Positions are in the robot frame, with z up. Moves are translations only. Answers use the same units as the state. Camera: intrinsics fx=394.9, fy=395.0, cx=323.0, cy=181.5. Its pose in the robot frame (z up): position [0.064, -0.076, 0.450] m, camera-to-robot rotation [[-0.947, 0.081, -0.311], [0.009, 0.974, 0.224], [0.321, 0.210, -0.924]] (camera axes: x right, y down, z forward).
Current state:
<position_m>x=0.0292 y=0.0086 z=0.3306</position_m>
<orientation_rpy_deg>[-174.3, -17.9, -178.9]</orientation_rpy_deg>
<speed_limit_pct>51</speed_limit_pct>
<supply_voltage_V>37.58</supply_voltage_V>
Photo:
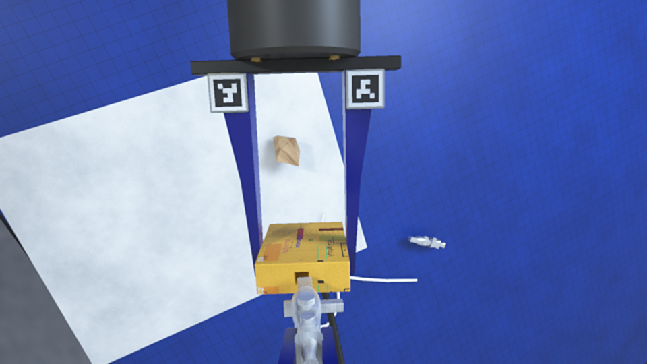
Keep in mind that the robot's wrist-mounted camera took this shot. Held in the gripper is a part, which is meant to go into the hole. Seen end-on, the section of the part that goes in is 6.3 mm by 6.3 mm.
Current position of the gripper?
x=0.0292 y=0.0086 z=0.3306

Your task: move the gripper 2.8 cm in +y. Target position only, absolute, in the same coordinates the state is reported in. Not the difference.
x=0.0292 y=0.0366 z=0.3306

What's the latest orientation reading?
[-174.3, -17.9, -178.9]

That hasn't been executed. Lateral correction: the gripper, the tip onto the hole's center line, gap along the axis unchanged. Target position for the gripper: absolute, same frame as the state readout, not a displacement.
x=0.0305 y=0.0080 z=0.3302
